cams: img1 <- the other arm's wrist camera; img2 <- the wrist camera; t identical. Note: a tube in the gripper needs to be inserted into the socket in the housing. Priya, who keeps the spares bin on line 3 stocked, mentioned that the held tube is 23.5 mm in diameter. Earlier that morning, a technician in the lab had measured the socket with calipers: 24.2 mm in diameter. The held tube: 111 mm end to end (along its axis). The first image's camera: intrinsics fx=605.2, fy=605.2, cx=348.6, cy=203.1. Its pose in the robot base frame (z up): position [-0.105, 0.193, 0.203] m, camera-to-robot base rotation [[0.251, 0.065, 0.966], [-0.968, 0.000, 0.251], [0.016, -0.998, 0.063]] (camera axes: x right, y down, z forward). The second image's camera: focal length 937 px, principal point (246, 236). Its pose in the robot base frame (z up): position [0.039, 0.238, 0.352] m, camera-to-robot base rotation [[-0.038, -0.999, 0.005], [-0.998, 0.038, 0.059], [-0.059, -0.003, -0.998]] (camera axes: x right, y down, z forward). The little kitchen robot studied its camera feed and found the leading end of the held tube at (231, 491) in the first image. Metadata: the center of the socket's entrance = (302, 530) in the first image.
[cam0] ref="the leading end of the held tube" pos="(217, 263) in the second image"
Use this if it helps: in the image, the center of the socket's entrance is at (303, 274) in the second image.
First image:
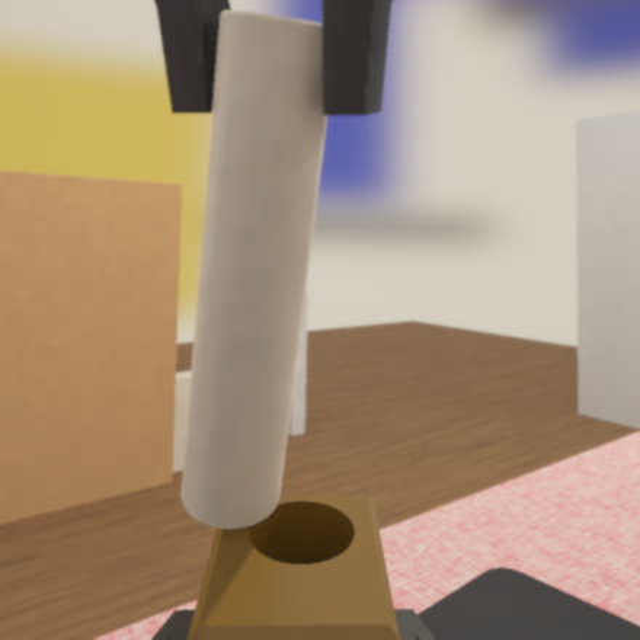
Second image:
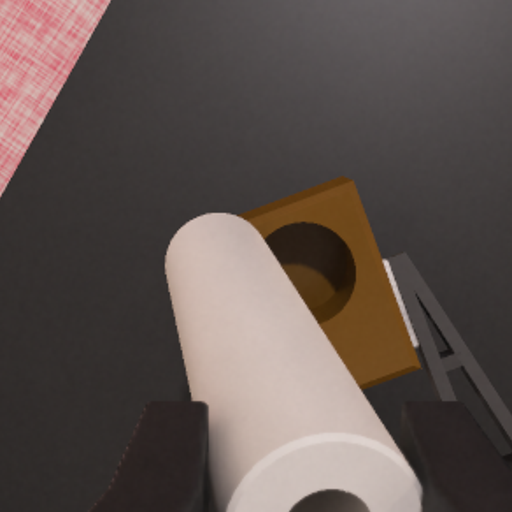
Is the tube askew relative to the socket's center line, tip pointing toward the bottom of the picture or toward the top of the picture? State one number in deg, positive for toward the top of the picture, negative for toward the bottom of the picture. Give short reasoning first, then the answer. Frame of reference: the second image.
Tip at (217, 263)
50 mm back along its center line: (249, 341)
If it were straight, that would be at (208, 302)
The difference has a component of 40.5 px toward the bottom of the picture
At about 5.71 px/mm, that's 40.5 / 5.71 = 7.1 mm
Its back end leans asin(7.1 / 50) = 8° that way, so its tip points toward the top of the picture
Answer: 8
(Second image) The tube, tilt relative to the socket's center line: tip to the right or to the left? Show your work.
Tip at (217, 263)
50 mm back along its center line: (249, 341)
If it were straight, that would be at (208, 302)
The difference has a component of 40.9 px to the right
At about 5.78 px/mm, that's 40.9 / 5.78 = 7.1 mm
Its back end leans asin(7.1 / 50) = 8° that way, so its tip points to the left
Answer: left
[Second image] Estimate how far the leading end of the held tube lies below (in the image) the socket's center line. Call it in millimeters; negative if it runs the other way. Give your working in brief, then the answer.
Tip at (217, 263), socket at (303, 274)
Gap along the axis ≈ 3.6 mm
Pushed straight in, it lands at (217, 261)
Its miss has a component of 12.9 px toward the top of the picture
Scale that way ≈ 4.34 px/mm
Offset = 12.9 / 4.34 = 3.0 mm
Answer: -3.0
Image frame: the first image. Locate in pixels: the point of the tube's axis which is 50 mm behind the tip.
(251, 300)
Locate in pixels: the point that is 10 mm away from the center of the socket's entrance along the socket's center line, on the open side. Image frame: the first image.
(303, 487)
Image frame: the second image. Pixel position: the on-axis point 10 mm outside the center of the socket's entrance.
(306, 281)
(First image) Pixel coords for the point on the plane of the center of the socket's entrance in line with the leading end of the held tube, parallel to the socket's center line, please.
(230, 506)
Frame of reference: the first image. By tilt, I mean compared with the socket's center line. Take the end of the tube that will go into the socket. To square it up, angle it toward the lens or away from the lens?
Toward the lens
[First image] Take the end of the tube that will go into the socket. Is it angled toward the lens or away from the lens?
Away from the lens
